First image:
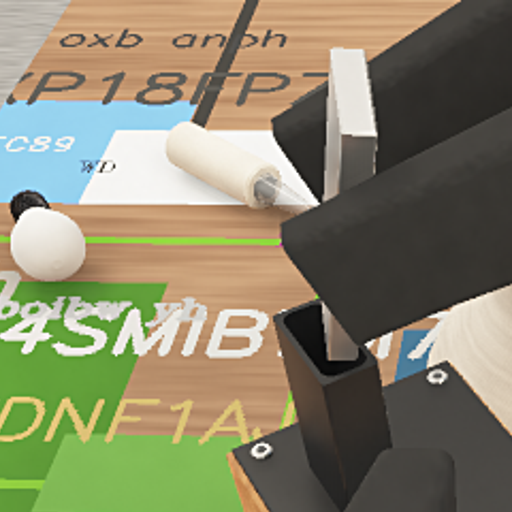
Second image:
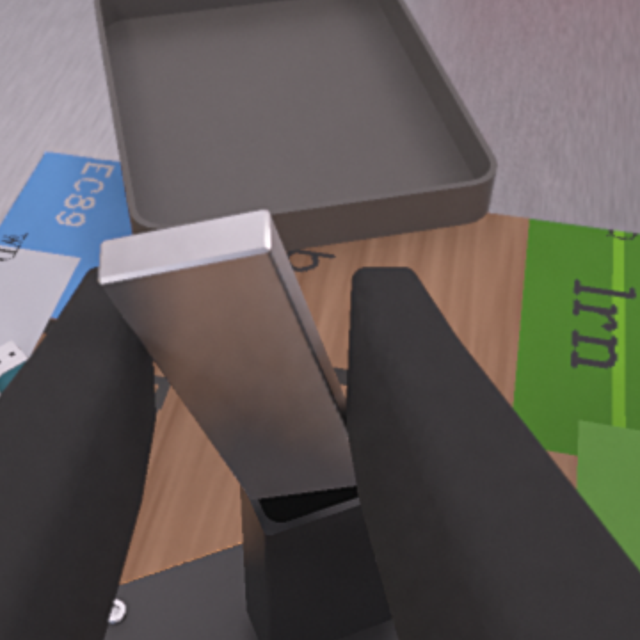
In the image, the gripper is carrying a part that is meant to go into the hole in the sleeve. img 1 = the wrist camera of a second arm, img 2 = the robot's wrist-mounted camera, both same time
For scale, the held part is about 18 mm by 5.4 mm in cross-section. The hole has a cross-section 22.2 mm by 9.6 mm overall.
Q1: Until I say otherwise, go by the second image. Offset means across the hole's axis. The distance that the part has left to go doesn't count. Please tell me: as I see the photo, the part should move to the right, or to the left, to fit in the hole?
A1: To the right

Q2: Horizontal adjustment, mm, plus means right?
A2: 3 mm

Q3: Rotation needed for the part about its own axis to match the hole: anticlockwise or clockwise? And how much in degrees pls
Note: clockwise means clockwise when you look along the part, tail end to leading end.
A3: Anticlockwise, 21°

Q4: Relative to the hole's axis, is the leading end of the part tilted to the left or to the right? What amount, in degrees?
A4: Right, 13°

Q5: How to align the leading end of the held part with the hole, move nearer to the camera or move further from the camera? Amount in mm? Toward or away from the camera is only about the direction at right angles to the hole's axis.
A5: Further, 4 mm

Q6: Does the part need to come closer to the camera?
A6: No.

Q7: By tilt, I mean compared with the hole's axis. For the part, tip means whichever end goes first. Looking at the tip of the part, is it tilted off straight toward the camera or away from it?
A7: Away
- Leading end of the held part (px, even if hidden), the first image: [337, 323]
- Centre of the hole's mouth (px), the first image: [324, 338]
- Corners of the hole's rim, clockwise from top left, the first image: [278, 317], [322, 300], [371, 361], [325, 380]
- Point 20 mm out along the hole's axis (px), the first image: [306, 255]
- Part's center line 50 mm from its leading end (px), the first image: [351, 126]
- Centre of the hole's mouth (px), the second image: [326, 478]
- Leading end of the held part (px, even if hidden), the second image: [308, 475]
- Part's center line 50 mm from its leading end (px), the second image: [204, 286]
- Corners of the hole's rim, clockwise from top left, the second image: [247, 476], [379, 433], [406, 481], [270, 527]
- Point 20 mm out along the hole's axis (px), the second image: [331, 396]
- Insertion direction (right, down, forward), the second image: [0.02, 0.68, 0.73]
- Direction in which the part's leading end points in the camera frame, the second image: [0.27, 0.53, 0.81]
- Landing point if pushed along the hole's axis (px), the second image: [307, 497]
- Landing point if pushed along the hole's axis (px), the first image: [342, 346]

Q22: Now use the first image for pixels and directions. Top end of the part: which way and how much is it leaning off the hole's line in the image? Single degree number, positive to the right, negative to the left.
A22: 9°

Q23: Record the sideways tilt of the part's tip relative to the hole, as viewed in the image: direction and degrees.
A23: Left, 9°
